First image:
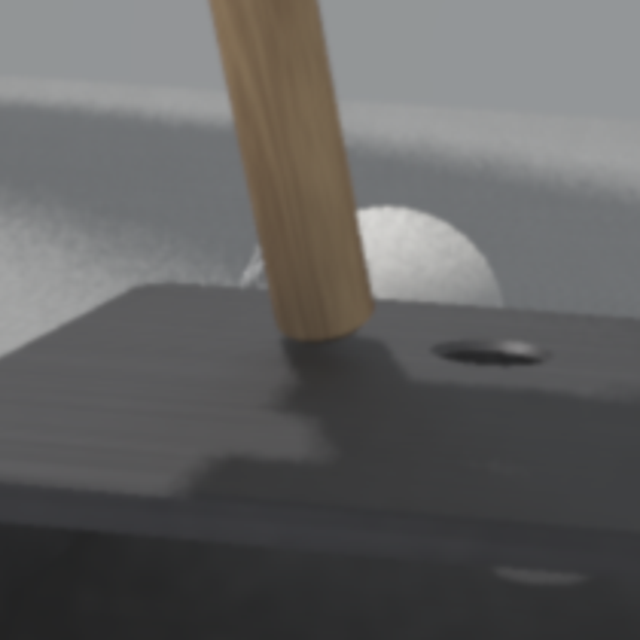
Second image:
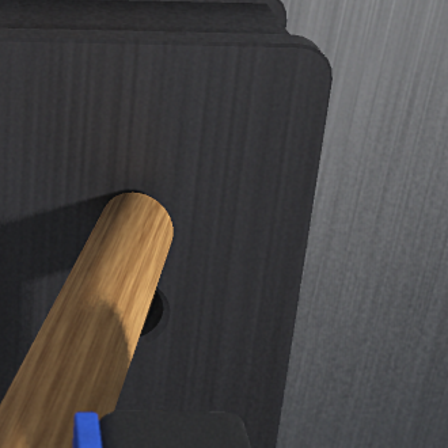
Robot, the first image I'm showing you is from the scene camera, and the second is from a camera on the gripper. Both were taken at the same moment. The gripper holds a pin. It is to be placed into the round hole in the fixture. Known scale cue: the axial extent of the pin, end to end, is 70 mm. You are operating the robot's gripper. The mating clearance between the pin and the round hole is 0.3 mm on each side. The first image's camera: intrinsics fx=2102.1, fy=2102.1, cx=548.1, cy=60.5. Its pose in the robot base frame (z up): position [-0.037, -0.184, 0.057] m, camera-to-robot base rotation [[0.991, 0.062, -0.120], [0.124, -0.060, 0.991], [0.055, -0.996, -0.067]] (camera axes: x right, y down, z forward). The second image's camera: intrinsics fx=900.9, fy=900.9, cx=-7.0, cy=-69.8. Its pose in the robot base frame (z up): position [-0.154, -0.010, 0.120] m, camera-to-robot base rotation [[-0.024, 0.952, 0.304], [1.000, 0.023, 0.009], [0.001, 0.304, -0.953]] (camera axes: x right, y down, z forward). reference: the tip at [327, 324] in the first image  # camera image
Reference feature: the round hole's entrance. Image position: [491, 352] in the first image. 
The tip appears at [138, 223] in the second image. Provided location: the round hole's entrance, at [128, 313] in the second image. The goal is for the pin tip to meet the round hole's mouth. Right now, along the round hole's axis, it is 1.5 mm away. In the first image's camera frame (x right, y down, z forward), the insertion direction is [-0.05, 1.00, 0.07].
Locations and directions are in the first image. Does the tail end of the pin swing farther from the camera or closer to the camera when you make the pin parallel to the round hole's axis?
Farther
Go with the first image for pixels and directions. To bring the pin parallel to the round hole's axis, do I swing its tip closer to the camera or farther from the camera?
Closer
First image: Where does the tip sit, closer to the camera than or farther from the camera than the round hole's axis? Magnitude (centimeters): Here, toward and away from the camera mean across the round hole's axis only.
Farther, 0.3 cm
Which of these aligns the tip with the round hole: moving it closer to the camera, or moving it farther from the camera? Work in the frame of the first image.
Closer
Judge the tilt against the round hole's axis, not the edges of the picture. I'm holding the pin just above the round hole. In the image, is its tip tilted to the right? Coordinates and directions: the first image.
Yes
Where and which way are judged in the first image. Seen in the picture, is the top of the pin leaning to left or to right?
left
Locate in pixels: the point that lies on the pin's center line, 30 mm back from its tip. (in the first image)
[270, 36]
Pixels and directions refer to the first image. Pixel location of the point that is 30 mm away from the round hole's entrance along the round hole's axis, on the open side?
[508, 37]
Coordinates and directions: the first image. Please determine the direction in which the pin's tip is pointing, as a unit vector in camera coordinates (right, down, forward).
[0.13, 0.91, 0.39]
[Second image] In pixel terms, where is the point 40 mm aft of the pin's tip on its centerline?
[54, 416]
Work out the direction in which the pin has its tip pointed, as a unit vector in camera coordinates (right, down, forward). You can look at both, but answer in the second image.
[0.34, -0.14, 0.93]
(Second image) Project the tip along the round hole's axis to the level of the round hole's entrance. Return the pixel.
[136, 216]
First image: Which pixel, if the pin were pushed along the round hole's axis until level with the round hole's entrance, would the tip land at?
[326, 339]
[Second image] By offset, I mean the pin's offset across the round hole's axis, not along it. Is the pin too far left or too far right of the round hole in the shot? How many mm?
Right, 4 mm
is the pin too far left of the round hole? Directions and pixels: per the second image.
no
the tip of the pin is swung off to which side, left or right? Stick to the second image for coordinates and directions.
right
